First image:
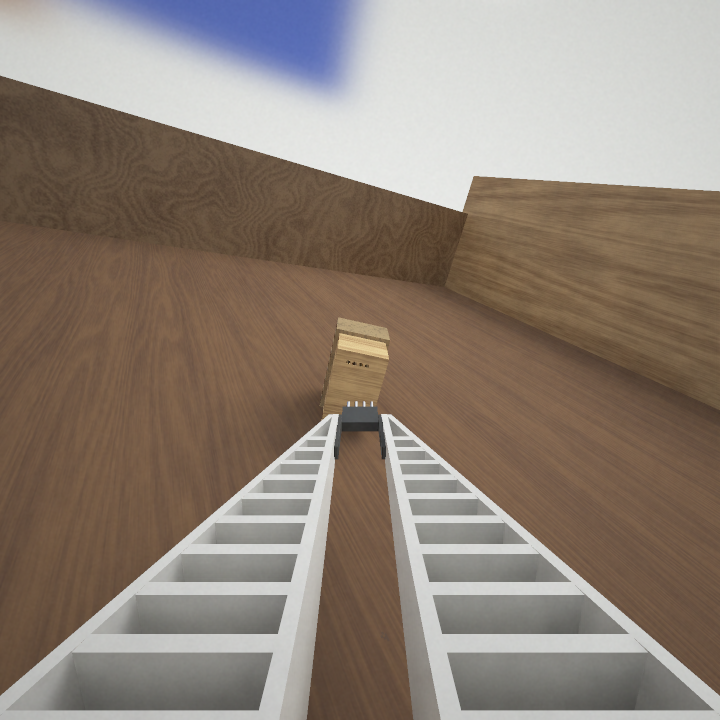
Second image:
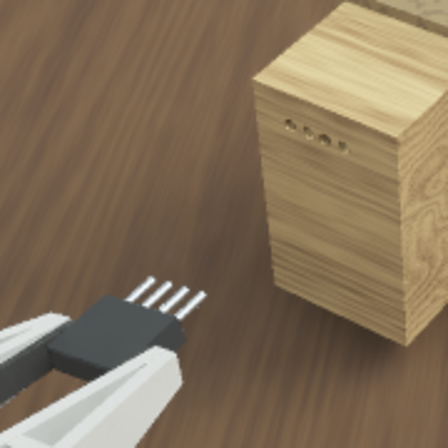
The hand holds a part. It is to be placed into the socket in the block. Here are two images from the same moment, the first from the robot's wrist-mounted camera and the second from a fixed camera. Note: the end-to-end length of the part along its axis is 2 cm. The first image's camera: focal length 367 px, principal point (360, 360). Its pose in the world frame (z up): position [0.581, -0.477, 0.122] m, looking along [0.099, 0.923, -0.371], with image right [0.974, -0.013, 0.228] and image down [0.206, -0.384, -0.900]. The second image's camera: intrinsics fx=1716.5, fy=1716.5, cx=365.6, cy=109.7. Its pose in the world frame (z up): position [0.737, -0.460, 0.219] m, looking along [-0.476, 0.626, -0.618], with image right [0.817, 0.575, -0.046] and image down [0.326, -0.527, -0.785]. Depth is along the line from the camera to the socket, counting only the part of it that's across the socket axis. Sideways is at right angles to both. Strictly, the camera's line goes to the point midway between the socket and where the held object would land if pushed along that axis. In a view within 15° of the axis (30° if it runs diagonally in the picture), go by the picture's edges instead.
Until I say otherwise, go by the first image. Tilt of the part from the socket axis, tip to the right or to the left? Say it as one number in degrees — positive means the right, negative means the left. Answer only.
1

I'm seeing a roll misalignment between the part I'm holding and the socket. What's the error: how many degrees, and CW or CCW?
13° CCW

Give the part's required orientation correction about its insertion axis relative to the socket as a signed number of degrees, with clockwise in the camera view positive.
13°

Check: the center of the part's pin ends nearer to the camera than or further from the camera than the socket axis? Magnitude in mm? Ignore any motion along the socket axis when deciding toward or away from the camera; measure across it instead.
further, 3 mm

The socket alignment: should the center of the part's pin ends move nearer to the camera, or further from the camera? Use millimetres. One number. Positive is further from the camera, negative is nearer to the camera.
-3
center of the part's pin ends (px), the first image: (359, 402)
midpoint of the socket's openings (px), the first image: (357, 364)
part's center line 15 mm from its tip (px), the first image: (359, 420)
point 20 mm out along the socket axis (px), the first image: (357, 380)
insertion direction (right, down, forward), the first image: [-0.01, -0.38, 0.92]
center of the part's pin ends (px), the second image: (177, 287)
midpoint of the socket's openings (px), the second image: (316, 136)
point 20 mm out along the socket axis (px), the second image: (239, 205)
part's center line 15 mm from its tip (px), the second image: (109, 350)
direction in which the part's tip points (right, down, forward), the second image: [0.58, -0.53, 0.61]
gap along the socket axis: 37 mm
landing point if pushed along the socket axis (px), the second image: (324, 152)
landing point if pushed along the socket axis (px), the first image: (359, 369)

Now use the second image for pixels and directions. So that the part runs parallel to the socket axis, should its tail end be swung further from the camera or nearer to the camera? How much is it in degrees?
nearer, 1°
